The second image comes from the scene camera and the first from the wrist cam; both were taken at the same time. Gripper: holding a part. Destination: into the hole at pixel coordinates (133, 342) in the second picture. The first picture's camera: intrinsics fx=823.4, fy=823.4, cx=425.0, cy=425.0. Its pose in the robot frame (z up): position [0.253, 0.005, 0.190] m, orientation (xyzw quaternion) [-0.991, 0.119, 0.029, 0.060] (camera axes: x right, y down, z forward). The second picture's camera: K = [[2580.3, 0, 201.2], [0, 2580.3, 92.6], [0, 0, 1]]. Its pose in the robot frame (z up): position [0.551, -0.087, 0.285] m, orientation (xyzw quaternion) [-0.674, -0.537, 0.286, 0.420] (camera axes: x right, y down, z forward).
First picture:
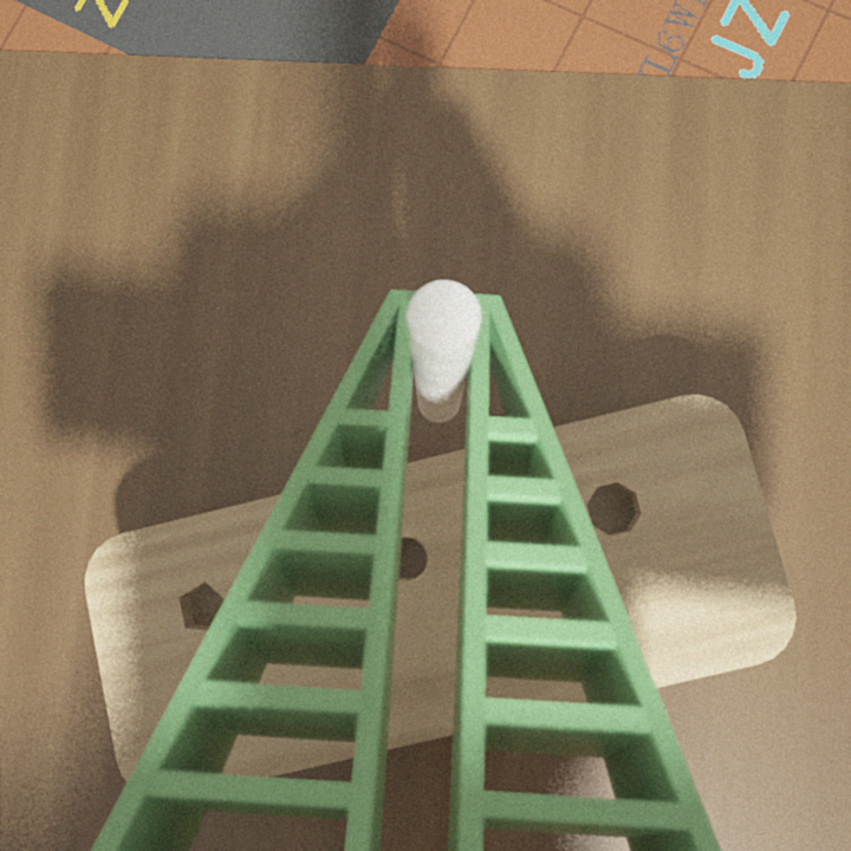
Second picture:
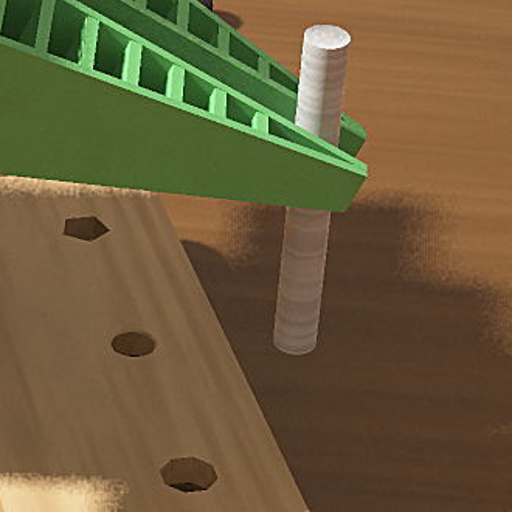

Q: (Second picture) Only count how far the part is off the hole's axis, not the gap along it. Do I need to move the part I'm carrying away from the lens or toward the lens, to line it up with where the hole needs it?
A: I need to move it away from the lens.
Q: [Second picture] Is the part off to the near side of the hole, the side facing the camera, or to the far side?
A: near
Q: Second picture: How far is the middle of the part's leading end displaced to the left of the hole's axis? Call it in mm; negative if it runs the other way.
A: -24.2
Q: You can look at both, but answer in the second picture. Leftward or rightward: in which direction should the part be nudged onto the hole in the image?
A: Leftward
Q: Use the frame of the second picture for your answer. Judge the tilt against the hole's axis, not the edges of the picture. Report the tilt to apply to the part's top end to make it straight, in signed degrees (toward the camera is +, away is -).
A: -4°
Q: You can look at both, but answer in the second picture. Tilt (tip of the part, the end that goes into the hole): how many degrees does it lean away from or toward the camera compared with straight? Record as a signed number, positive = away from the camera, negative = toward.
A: 4°
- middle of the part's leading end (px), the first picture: [439, 401]
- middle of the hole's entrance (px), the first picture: [405, 559]
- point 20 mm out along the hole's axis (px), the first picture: [391, 566]
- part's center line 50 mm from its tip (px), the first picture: [443, 325]
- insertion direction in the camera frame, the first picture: [0.07, 0.11, 0.99]
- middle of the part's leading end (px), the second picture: [294, 341]
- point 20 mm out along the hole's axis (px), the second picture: [140, 231]
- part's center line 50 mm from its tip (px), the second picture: [324, 57]
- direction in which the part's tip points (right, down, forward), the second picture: [-0.07, 0.84, 0.54]
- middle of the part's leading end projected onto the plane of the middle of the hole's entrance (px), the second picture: [291, 369]
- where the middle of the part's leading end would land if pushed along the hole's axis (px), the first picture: [440, 406]
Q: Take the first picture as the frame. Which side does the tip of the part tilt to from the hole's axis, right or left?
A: left
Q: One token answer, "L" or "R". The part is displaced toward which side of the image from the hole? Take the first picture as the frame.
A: R
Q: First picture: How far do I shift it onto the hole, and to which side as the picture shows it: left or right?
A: 5.5 mm to the left
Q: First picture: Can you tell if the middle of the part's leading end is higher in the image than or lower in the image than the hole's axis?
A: higher
